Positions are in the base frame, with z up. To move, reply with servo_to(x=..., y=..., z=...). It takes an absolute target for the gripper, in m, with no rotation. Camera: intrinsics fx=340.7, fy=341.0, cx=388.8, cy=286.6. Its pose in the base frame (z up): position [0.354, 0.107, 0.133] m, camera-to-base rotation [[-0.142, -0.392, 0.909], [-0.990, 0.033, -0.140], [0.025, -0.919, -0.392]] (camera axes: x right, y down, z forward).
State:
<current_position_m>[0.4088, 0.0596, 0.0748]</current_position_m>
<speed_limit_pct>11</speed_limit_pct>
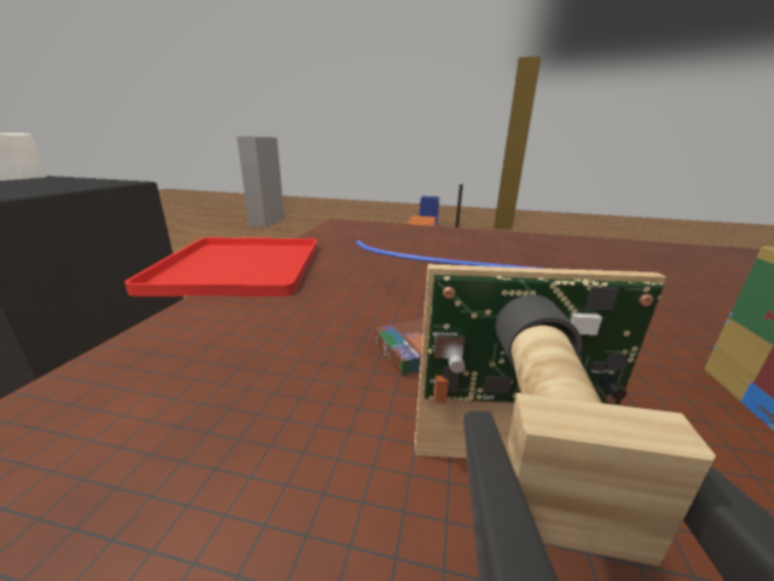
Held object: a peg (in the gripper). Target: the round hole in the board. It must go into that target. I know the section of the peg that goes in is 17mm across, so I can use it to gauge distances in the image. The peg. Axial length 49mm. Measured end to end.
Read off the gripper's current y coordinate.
0.0596
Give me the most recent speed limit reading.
11%
